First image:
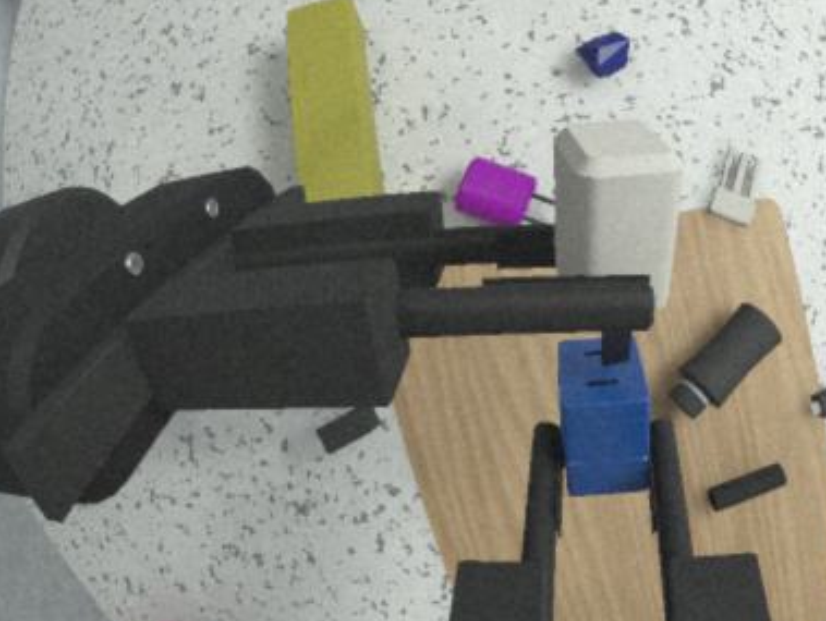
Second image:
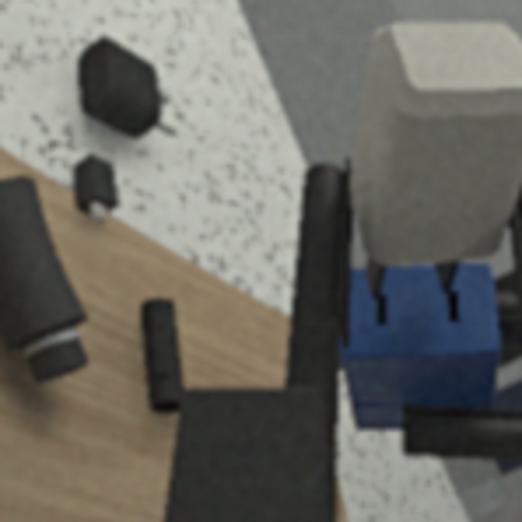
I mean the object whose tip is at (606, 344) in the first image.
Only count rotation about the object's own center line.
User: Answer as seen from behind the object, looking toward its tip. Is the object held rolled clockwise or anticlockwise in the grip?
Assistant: anticlockwise
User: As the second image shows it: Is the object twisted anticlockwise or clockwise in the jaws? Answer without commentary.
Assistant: anticlockwise
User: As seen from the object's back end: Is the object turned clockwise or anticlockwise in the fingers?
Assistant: anticlockwise
